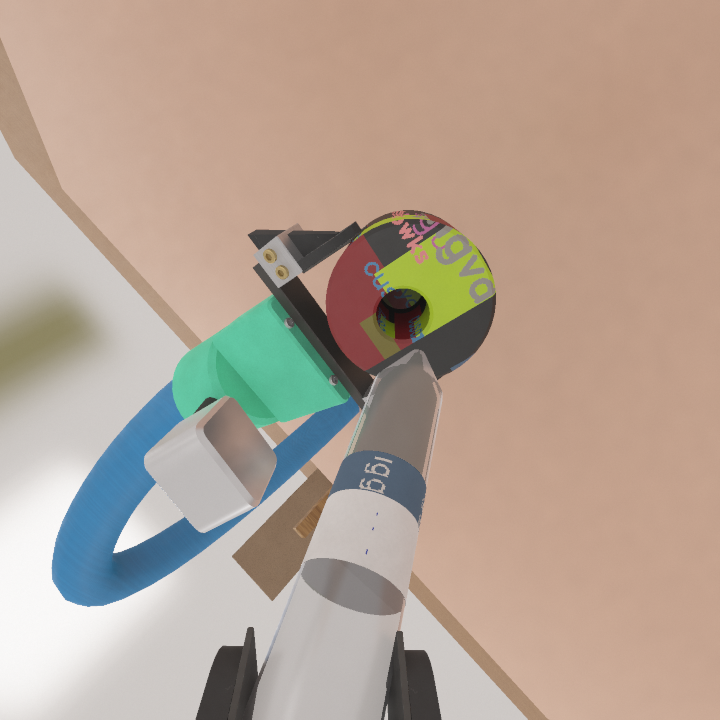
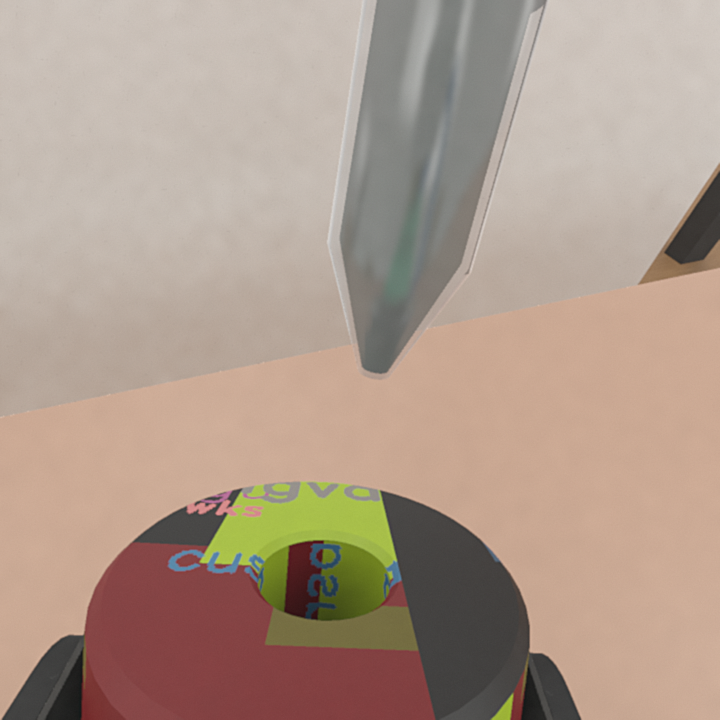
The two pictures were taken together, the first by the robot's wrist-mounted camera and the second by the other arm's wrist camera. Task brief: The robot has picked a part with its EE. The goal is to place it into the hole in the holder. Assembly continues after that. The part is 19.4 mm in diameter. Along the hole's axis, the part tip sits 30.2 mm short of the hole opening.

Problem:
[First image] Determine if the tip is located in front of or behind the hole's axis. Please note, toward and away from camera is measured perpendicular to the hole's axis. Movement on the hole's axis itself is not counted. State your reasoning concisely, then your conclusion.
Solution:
The first image: tip at (417, 355), hole at (402, 315)
The second image: tip at (373, 372), hole at (325, 567)
Let g be the gap along the axis, d the offset away from the first image's camera, and s the offset to the right in the first image
s ≈ 3.5 mm
In the first image it looks 12.6 mm out along the axis: 0.3 g + 0.95 d - 0.04 s = 12.6
In the second image it looks 26.4 mm out along the axis: 0.85 g - 0.23 d + 0.48 s = 26.4
Solving: g = 30.1 mm, d = 3.9 mm
Answer: Behind
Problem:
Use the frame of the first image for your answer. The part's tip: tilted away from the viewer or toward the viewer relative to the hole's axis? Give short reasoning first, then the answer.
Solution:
Tip at (417, 355)
50 mm back along its center line: (378, 494)
If it were straight, that would be at (431, 457)
The difference has a component of 41.7 px away from the viewer
At about 3.93 px/mm, that's 41.7 / 3.93 = 10.6 mm
Its rear end leans asin(10.6 / 50) = 12° that way, so its tip points toward the viewer
Answer: Toward
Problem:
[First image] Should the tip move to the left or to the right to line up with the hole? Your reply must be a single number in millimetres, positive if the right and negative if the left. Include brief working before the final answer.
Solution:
Tip at (417, 355), hole at (402, 315)
Gap along the axis ≈ 30.2 mm
Pushed straight in, it lands at (413, 323)
Its miss has a component of 9.5 px to the right
Scale that way ≈ 2.7 px/mm
Offset = 9.5 / 2.7 = 3.5 mm
Answer: -3.5
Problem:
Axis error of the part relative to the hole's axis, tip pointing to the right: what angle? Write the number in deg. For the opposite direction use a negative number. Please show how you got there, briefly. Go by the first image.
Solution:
Tip at (417, 355)
50 mm back along its center line: (378, 494)
If it were straight, that would be at (431, 457)
The difference has a component of 58.6 px to the left
At about 4.91 px/mm, that's 58.6 / 4.91 = 11.9 mm
Its rear end leans asin(11.9 / 50) = 14° that way, so its tip points to the right
Answer: 14
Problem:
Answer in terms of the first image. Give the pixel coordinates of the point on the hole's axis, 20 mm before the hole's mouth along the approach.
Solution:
(404, 334)
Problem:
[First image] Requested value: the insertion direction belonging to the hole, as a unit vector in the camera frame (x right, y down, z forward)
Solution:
[0.08, -0.40, 0.91]
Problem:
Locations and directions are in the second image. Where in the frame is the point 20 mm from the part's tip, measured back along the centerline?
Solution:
(403, 236)
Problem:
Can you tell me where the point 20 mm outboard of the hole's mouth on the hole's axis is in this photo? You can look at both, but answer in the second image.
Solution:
(335, 439)
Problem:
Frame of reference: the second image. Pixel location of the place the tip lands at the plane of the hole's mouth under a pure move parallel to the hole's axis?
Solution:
(357, 562)
